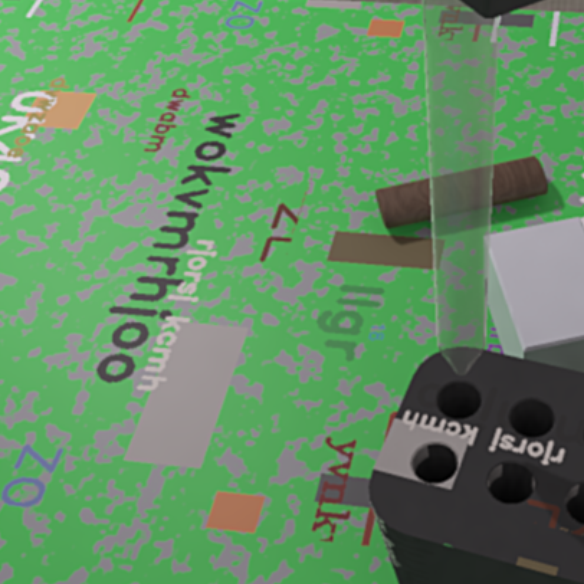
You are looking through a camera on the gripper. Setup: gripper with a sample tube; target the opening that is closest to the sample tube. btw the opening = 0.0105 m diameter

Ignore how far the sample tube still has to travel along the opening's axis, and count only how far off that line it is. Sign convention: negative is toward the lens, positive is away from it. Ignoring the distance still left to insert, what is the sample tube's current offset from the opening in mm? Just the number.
-2.8
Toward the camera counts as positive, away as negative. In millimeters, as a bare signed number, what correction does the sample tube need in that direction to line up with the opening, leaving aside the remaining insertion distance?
-2.8
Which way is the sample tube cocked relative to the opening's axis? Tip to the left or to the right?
Left
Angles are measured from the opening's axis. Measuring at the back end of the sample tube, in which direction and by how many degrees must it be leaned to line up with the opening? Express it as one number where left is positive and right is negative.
+3°
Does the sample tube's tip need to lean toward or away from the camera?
It needs to lean away from the camera.
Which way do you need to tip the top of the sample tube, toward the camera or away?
toward
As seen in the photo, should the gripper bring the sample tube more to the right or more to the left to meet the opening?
It should bring it more to the left.
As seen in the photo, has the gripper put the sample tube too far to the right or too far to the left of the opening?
It has put it too far to the right.
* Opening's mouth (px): (459, 399)
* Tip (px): (461, 371)
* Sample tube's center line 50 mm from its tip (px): (461, 156)
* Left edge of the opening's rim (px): (437, 401)
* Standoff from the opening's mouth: 1.46 cm
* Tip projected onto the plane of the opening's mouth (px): (464, 409)
